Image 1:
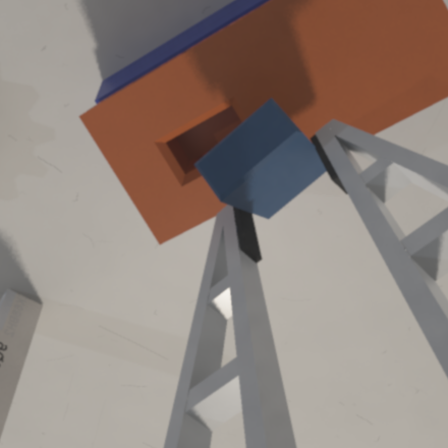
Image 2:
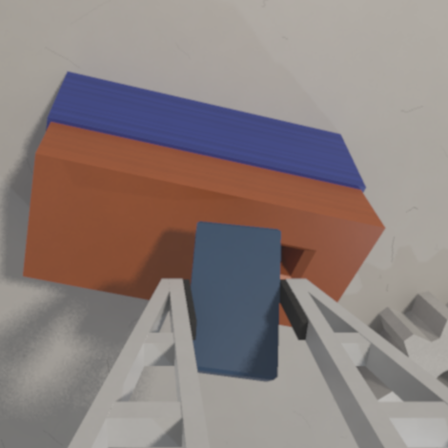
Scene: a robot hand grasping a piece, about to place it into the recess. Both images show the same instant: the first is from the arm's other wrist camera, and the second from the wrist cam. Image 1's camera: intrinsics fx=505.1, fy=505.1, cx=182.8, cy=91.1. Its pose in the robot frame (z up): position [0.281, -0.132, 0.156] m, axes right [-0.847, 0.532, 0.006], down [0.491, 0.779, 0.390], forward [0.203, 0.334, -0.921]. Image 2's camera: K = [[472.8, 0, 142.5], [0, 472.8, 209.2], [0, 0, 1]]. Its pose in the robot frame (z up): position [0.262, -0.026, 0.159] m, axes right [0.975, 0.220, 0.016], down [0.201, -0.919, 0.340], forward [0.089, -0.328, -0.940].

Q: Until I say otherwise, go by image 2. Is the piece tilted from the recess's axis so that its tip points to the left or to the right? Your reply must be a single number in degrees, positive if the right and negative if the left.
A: 15
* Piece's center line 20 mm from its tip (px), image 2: [231, 314]
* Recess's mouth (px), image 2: [264, 261]
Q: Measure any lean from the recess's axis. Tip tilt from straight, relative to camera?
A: 31° toward the camera.
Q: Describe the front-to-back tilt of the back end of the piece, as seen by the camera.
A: Leaning away from the camera
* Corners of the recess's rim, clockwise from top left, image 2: [235, 240], [306, 254], [291, 281], [223, 267]
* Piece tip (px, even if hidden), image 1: [288, 178]
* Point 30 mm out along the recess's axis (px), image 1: [195, 184]
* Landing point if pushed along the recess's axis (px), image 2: [231, 207]
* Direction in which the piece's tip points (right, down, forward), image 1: [0.42, 0.31, 0.85]
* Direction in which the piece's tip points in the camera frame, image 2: [0.13, -0.92, 0.37]
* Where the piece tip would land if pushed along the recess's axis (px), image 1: [285, 165]
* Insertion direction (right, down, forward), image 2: [0.04, -0.56, 0.83]
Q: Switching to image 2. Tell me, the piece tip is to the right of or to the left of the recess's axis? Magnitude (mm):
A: 5.0 mm left
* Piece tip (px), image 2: [236, 230]
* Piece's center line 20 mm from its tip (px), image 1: [265, 162]
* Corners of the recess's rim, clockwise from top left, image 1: [164, 144], [231, 106], [251, 140], [184, 177]
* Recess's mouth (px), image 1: [207, 142]
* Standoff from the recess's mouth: 9.9 mm
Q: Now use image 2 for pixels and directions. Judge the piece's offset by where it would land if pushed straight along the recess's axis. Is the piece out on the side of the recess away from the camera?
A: No
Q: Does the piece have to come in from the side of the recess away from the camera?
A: No
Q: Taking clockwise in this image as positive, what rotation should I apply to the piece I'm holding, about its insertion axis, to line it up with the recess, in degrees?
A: +13°
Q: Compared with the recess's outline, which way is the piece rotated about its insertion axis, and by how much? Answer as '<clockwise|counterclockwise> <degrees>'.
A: counterclockwise 13
